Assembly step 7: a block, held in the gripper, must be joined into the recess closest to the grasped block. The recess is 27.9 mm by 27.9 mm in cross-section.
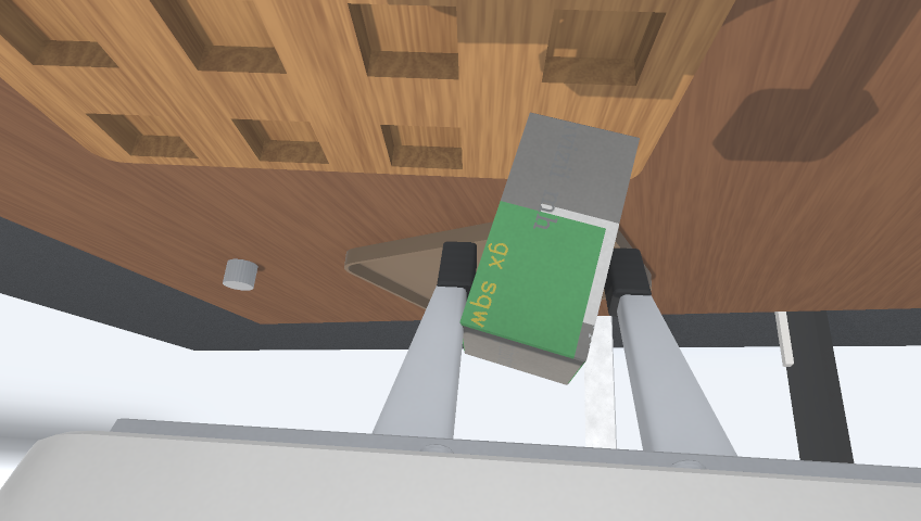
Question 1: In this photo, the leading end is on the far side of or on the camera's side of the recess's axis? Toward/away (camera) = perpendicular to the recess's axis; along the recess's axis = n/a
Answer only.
Camera's side
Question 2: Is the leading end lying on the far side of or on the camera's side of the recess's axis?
Camera's side
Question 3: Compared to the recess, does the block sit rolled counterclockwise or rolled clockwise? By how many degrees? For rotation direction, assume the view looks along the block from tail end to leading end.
Counterclockwise, 1°
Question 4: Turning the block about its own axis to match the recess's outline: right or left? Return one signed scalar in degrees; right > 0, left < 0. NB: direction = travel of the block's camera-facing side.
+1
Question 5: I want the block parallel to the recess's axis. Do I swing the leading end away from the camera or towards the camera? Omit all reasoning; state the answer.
Towards
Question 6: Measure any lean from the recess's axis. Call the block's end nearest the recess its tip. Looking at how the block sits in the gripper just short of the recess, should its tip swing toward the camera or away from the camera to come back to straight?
Its tip should swing 4° toward the camera.
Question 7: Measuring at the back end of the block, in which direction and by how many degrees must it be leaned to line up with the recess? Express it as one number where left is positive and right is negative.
-14°
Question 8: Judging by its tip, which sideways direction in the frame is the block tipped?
Right
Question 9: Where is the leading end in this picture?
[575, 155]
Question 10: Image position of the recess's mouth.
[598, 50]
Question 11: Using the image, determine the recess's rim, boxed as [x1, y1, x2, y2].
[541, 9, 666, 85]
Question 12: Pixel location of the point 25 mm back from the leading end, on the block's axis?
[550, 243]
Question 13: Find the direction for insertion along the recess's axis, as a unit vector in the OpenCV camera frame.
[0.06, -0.93, 0.36]
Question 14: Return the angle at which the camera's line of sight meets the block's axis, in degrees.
56°
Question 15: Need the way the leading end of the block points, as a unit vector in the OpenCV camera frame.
[0.31, -0.88, 0.36]
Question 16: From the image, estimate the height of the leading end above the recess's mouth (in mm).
35.3 mm
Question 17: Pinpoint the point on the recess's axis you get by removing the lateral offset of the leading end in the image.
[602, 162]
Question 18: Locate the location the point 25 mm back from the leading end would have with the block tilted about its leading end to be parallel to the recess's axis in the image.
[577, 248]
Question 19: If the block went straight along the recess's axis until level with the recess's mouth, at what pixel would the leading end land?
[574, 42]
